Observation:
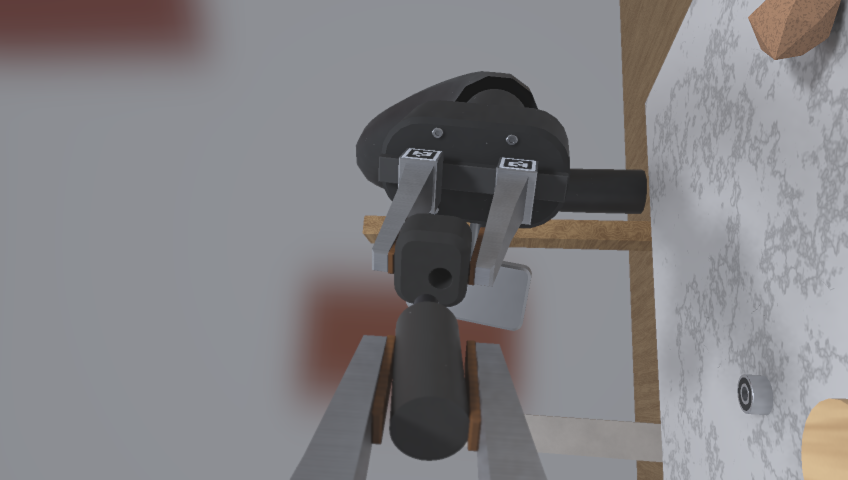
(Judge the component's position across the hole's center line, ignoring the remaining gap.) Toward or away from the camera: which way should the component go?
Away from the camera

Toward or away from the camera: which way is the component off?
Toward the camera

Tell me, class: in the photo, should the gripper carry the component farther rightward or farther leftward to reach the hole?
It should carry it farther rightward.

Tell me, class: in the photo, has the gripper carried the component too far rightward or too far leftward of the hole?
It has carried it too far leftward.

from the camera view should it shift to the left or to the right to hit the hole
to the right

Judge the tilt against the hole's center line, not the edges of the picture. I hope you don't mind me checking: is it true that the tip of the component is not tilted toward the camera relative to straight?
Yes

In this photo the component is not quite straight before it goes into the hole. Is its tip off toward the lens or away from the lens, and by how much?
Away from the lens, 3°

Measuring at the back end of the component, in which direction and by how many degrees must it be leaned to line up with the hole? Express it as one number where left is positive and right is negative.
+8°
